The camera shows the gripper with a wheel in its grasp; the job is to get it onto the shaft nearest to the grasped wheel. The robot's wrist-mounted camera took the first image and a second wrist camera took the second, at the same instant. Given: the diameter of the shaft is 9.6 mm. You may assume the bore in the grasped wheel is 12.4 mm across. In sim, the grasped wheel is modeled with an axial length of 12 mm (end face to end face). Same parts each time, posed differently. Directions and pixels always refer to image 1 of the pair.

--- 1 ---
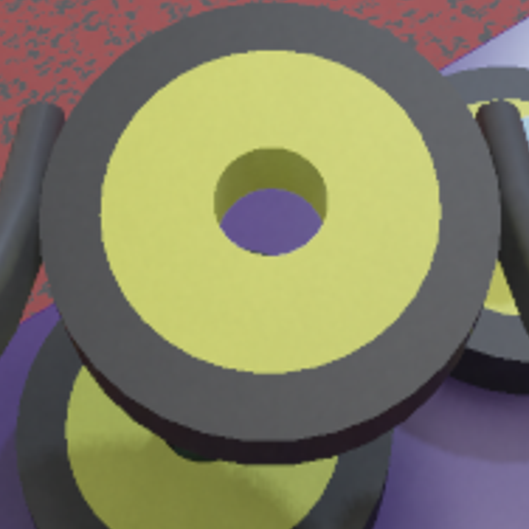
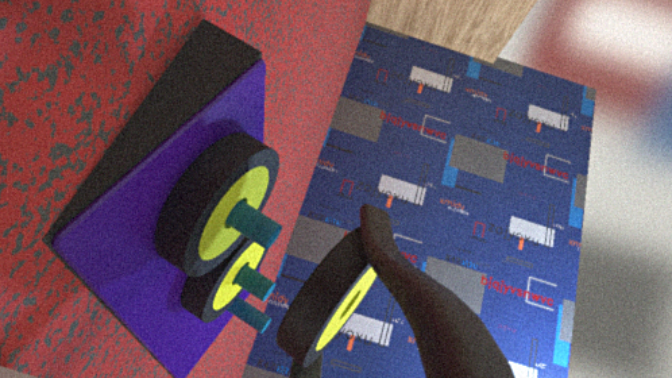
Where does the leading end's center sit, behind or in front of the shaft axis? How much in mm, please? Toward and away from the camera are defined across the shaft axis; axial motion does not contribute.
Behind, 5.0 mm
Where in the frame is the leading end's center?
[271, 239]
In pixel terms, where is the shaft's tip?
[201, 365]
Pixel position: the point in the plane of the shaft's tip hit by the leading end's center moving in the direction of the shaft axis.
[271, 323]

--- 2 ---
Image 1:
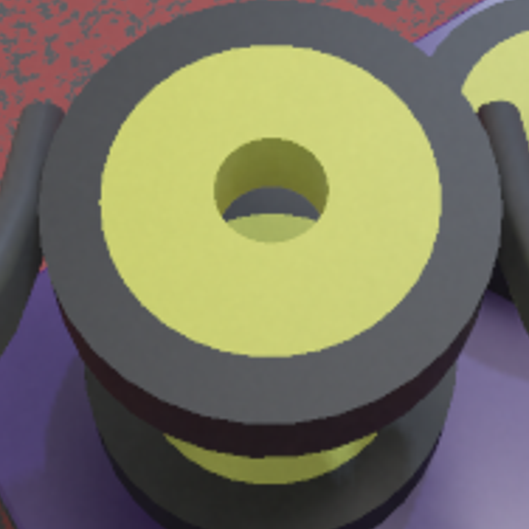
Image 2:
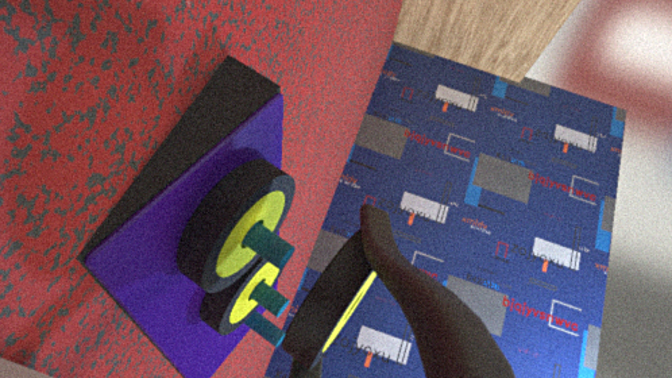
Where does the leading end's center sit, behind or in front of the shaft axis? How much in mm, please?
0.0 mm
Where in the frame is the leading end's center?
[271, 236]
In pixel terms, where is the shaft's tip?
[271, 294]
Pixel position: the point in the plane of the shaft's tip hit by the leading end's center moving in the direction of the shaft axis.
[271, 294]

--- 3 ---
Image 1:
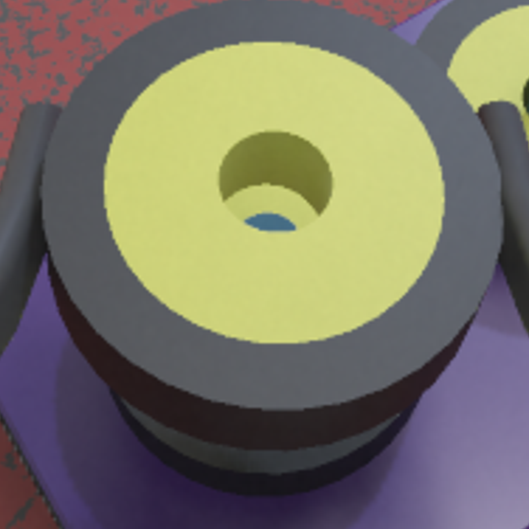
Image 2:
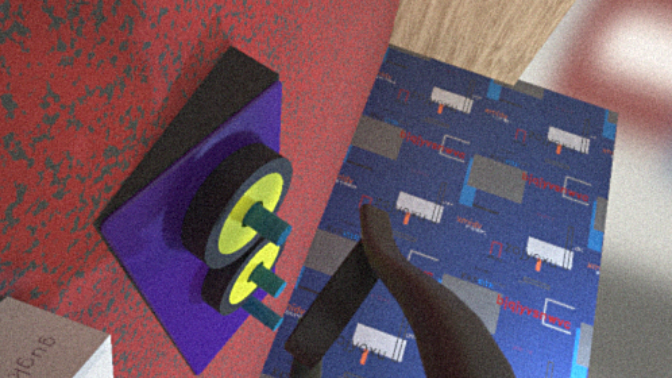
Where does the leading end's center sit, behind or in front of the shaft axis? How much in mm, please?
In front, 9.9 mm
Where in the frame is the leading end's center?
[267, 232]
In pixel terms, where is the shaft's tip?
[267, 245]
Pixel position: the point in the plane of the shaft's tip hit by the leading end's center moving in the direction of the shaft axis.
[268, 317]
